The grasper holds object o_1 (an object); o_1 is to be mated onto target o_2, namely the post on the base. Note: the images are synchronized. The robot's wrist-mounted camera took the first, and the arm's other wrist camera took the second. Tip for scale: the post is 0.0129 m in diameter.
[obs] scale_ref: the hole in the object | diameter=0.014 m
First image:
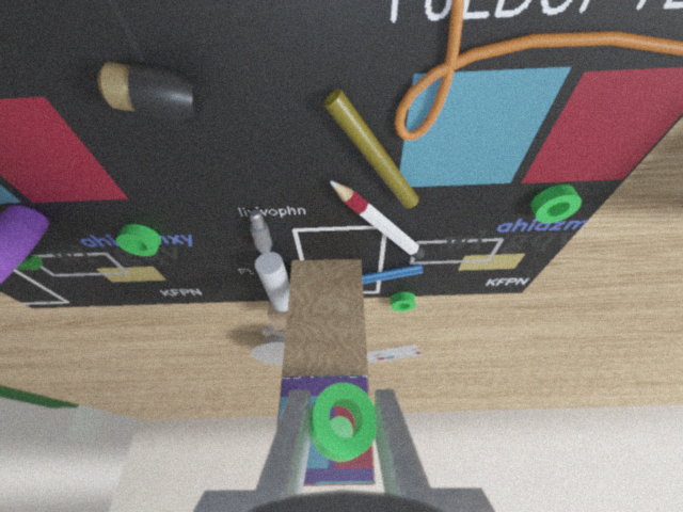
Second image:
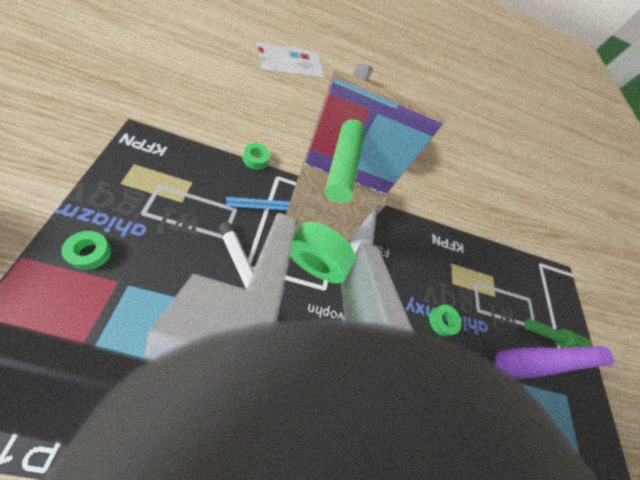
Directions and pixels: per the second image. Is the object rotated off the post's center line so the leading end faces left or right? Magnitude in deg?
Right, 17°
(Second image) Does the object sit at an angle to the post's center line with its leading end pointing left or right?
Right
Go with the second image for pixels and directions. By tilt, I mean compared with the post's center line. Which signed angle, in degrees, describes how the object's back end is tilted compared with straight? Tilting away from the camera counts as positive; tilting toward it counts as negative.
+3°
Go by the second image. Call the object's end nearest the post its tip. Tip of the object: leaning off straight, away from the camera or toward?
Toward
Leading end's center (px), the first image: (339, 423)
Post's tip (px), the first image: (339, 431)
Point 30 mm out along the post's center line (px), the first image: (339, 422)
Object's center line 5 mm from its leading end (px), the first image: (342, 420)
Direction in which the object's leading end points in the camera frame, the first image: [-0.28, 0.64, 0.71]
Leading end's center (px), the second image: (326, 244)
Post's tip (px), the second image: (338, 193)
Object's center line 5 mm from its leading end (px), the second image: (320, 253)
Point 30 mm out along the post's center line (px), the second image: (325, 249)
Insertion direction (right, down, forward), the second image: [0.21, -0.84, 0.50]
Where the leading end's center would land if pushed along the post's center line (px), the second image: (338, 193)
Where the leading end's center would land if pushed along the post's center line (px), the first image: (339, 431)
